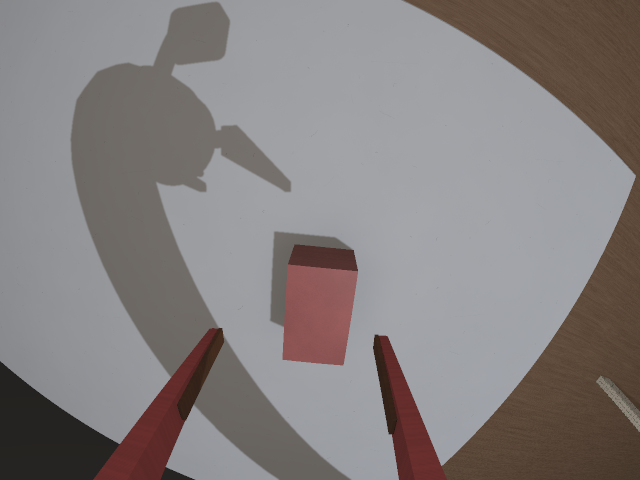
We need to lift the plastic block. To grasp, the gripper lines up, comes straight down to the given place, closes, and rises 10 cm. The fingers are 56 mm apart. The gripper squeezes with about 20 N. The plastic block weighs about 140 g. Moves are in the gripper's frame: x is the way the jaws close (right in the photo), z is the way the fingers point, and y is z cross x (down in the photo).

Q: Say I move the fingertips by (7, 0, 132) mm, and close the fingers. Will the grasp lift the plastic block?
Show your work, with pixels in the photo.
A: Open fingertips: (285, 237) and (361, 239)
Their height above the table: 10 mm
Way in: clear.
Between the pads: nothing. They close 5 mm to the side of it.
Answer: No.
